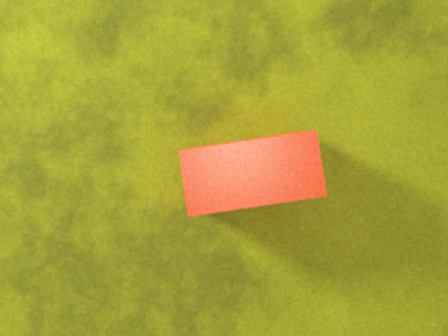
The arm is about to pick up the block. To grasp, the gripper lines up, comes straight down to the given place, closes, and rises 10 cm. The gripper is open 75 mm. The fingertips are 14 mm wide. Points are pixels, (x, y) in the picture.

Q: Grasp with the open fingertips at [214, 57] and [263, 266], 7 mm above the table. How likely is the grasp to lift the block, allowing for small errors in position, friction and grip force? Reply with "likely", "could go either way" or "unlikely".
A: likely
